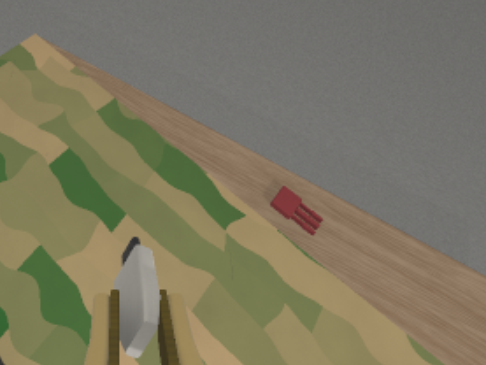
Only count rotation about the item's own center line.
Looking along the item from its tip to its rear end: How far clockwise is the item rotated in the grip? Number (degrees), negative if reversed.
-27.0
